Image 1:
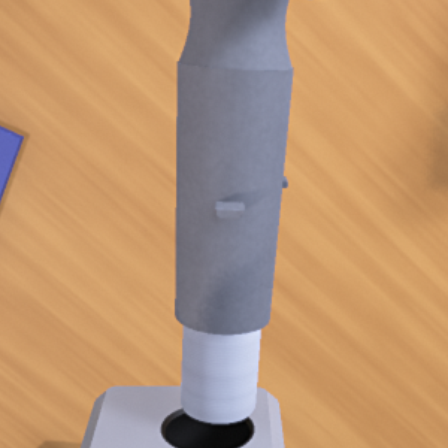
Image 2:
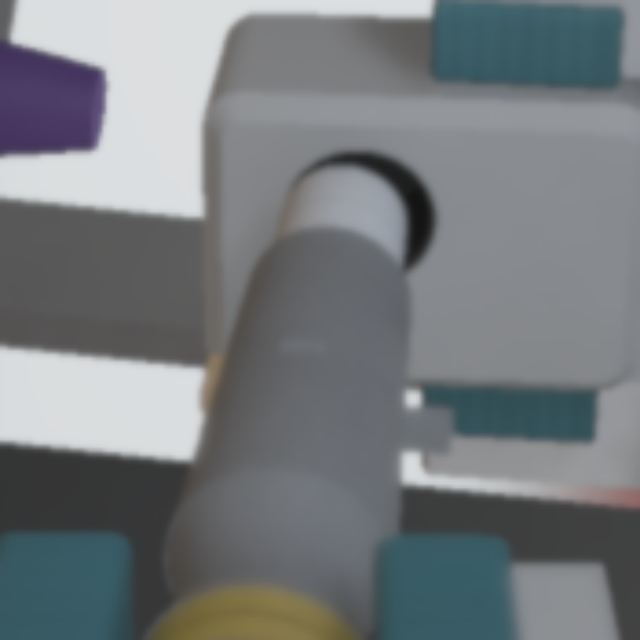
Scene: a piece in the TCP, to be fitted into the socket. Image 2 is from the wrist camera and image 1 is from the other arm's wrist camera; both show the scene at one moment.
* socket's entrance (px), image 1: (207, 428)
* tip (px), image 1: (218, 405)
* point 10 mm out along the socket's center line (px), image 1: (208, 362)
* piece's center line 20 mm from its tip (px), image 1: (225, 267)
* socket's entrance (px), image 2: (359, 219)
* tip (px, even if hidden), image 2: (343, 221)
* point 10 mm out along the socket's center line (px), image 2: (353, 281)
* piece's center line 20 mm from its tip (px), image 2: (320, 347)
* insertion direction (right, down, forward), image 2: [0.02, -0.37, 0.93]
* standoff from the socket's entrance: 2.9 mm
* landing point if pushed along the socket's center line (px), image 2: (345, 204)
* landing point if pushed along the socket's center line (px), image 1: (217, 423)

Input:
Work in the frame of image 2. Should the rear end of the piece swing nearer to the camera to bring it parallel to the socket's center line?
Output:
no

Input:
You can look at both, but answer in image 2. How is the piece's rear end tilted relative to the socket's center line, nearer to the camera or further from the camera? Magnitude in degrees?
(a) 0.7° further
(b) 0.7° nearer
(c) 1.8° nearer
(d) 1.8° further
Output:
c

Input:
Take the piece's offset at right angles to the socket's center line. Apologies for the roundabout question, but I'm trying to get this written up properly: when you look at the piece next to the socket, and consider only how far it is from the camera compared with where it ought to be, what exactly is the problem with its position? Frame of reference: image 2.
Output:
It's too close to the camera

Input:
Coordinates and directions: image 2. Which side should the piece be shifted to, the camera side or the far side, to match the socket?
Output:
The far side, 1.3 mm.

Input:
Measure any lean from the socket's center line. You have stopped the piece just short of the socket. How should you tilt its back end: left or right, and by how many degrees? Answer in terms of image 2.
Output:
Right, 1.9°

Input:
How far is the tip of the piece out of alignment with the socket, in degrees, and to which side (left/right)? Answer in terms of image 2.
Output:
1.9 degrees, right

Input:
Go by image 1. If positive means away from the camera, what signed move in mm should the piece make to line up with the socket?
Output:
-1.2 mm
